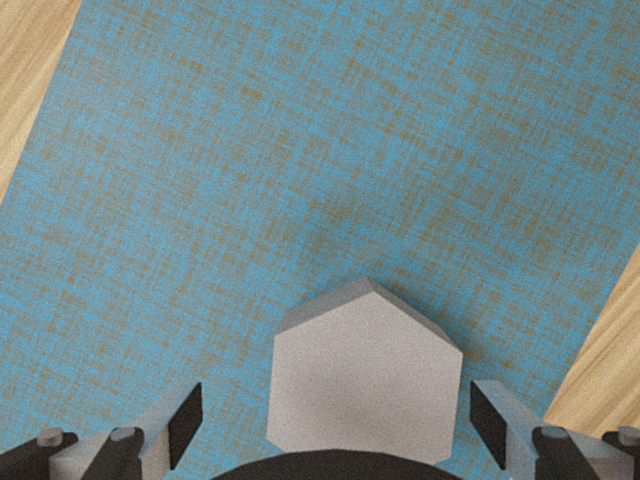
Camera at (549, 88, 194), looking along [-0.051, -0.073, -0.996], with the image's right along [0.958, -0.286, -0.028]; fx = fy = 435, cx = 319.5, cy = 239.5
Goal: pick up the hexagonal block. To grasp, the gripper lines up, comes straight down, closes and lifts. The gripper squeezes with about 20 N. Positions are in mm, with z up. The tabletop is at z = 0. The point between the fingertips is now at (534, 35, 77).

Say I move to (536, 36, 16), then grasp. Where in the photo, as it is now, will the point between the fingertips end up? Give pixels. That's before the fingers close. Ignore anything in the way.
(339, 331)

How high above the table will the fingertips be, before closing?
16 mm

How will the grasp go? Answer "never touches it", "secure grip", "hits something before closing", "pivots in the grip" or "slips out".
hits something before closing
